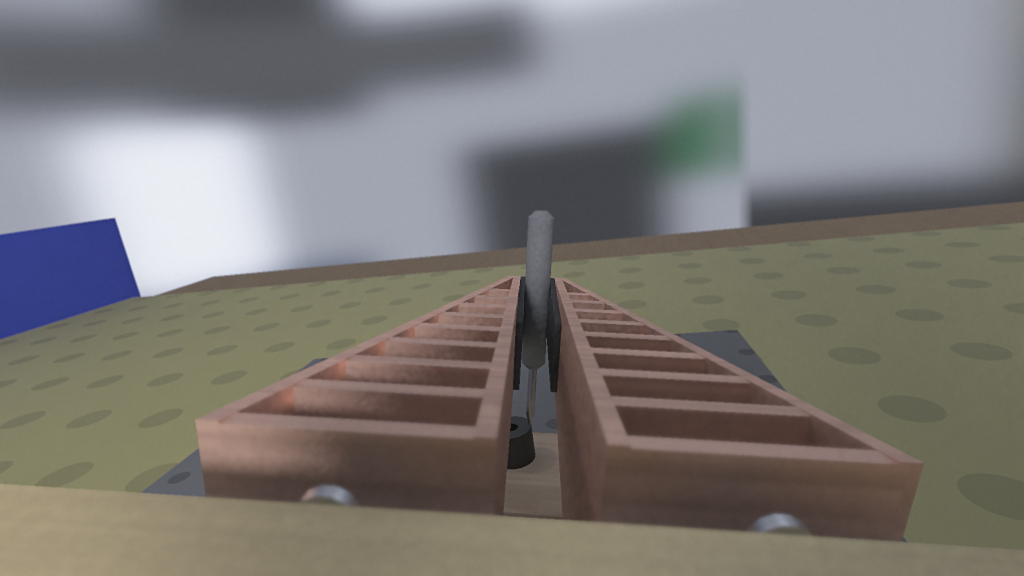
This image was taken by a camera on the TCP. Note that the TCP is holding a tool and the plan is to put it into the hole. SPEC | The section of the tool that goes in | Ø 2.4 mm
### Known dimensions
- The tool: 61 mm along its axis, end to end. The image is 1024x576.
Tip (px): [529, 425]
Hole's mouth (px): [510, 427]
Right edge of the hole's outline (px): [517, 425]
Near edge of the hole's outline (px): [510, 431]
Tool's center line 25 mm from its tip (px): [534, 342]
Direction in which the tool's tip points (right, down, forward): [-0.04, 0.96, 0.26]
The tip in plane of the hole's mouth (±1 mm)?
Yes
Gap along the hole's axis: 0.0002 m
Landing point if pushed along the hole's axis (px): [529, 425]
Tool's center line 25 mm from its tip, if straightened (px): [518, 343]
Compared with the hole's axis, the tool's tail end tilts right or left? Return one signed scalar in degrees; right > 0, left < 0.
9.8
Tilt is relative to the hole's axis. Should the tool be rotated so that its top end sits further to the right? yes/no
no
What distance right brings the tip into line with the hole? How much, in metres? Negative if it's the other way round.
-0.0055
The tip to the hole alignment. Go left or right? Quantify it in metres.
0.0055 m left
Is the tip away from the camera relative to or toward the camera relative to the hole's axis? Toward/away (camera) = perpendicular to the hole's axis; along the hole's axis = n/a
Toward
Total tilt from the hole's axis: 9.9 degrees
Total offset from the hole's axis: 0.0056 m
